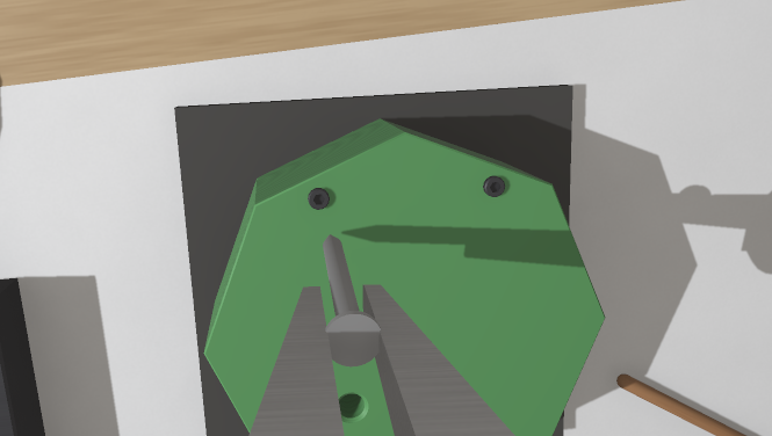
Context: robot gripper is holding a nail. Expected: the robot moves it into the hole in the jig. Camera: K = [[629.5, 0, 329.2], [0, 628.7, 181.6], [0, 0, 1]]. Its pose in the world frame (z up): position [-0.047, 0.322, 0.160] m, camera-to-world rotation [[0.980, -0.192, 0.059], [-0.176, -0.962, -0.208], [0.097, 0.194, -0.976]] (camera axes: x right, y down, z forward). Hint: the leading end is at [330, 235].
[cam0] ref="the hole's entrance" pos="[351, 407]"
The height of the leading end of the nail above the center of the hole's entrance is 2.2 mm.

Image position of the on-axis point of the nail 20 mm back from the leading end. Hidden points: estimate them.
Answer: [339, 275]
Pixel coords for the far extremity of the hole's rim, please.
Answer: [355, 419]
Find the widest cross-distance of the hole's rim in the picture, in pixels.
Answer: 27
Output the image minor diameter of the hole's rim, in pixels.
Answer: 24
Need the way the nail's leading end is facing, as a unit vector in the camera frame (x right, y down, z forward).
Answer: [-0.08, -0.27, 0.96]
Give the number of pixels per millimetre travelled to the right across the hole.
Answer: 4.5
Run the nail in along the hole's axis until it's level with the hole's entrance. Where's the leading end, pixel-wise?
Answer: [329, 232]
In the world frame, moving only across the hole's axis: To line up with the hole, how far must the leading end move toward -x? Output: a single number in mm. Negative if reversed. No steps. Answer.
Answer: 2.2
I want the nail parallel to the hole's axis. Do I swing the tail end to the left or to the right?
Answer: Right
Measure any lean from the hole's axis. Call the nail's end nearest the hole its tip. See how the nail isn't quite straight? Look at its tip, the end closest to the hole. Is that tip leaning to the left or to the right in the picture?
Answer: Right
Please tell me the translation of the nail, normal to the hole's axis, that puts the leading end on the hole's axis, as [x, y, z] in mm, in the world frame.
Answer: [-2.2, -40.4, 0.0]
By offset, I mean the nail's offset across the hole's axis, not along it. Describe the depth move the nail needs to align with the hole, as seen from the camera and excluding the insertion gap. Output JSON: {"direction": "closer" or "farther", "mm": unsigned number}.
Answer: {"direction": "farther", "mm": 40.1}
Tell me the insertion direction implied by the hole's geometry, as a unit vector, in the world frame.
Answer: [0.00, 0.00, -1.00]
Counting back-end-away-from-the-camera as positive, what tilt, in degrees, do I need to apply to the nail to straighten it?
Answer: -4 degrees
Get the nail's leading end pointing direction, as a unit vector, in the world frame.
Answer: [0.03, 0.07, -1.00]
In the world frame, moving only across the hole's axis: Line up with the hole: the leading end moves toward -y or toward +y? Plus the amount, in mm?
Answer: 40.4 mm -y
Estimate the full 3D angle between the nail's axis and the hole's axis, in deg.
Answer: 4
